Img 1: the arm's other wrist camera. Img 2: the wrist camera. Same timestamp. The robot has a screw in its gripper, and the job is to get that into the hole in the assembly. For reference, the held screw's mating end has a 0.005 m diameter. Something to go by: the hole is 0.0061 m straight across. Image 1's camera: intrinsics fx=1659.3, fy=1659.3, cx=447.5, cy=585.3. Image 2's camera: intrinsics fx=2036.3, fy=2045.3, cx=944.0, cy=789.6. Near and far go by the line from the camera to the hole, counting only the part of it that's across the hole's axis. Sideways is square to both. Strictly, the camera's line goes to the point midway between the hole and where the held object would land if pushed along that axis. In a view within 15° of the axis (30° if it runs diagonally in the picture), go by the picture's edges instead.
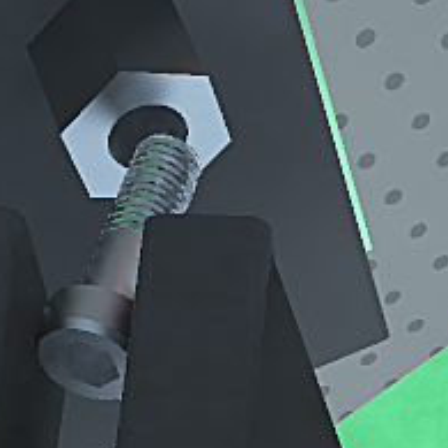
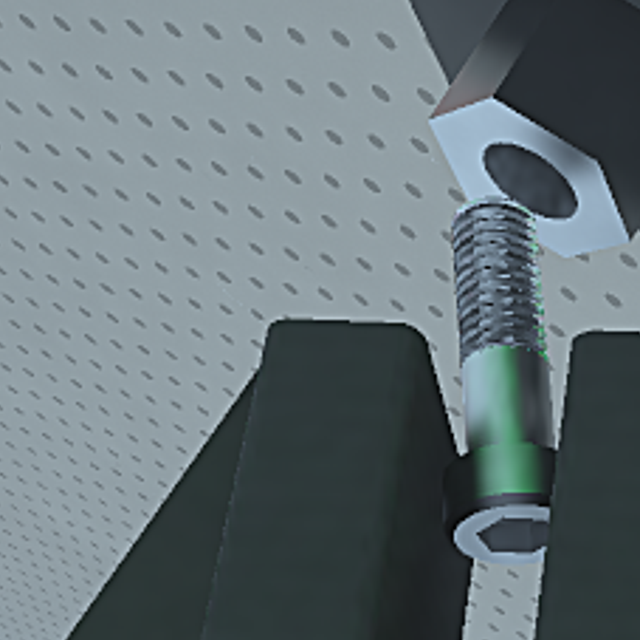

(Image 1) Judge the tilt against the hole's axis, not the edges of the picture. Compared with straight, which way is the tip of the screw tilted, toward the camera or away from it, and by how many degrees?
Away from the camera, 8.7°
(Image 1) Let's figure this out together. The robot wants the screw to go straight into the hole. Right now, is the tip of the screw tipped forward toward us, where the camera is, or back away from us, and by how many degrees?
Back away from us, 8.7 degrees.
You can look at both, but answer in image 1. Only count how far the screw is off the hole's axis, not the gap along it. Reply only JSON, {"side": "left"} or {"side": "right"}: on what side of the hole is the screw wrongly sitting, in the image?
{"side": "right"}
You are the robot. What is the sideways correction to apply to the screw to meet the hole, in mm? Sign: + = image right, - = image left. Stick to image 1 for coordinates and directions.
-0.8 mm
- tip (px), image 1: x=169, y=159
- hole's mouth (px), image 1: x=148, y=137
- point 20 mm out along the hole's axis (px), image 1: x=230, y=331
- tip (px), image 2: x=494, y=221
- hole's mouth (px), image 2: x=530, y=181
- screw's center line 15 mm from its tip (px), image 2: x=511, y=449
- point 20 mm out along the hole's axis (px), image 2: x=358, y=454
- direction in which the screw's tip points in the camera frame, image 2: [-0.14, -0.93, 0.34]
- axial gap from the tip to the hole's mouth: 3.1 mm
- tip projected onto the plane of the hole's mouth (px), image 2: x=519, y=181
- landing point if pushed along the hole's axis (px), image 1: x=157, y=131
